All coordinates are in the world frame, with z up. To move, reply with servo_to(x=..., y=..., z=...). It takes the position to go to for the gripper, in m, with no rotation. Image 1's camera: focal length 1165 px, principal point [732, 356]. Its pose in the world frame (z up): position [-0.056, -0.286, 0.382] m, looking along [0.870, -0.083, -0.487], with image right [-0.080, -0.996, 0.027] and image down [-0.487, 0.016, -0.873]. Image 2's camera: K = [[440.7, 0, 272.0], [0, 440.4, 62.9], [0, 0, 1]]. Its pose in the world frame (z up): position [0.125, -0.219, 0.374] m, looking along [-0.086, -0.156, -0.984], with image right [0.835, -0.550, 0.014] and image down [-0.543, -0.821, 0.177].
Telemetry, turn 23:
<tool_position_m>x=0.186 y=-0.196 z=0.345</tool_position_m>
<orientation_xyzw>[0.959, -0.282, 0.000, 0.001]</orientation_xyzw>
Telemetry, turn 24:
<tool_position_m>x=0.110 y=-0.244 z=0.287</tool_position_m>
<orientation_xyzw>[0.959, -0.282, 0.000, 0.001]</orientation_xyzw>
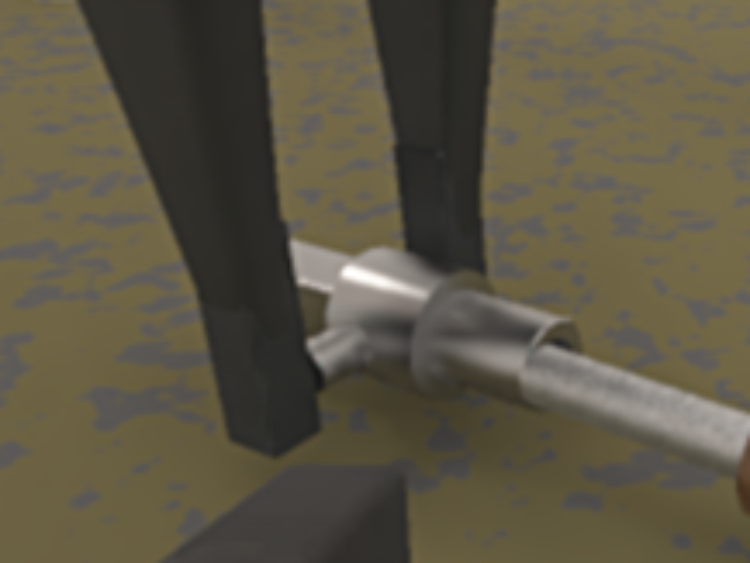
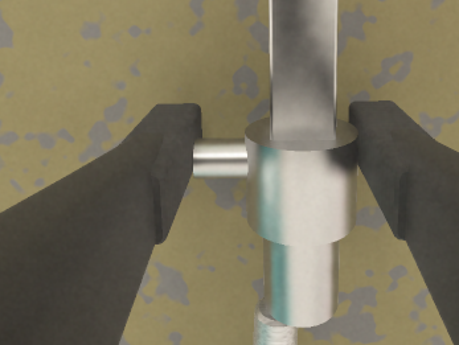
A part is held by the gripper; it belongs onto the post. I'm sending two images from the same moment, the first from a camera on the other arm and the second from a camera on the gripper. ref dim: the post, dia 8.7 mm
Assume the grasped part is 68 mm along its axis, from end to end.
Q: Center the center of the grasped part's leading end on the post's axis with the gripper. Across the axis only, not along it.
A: servo_to(x=0.106, y=-0.241, z=0.288)
